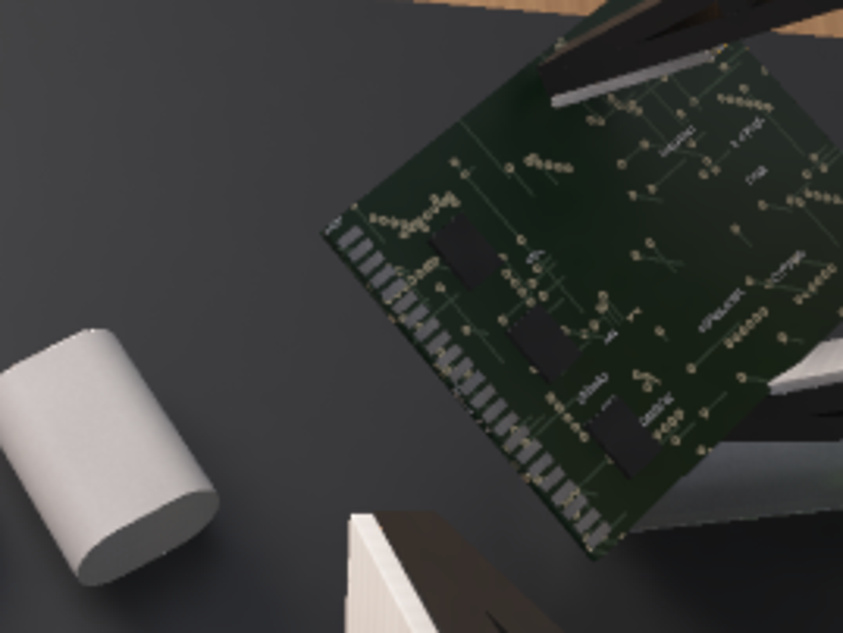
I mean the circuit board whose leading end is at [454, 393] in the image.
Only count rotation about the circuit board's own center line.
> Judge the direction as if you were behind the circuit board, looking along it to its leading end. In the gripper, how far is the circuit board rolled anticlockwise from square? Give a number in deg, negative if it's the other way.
-17

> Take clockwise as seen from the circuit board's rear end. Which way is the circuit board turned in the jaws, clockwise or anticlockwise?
clockwise

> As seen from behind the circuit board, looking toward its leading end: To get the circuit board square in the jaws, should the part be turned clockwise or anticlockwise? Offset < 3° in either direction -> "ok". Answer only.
anticlockwise

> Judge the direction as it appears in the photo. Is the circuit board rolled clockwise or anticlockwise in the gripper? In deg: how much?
17° anticlockwise
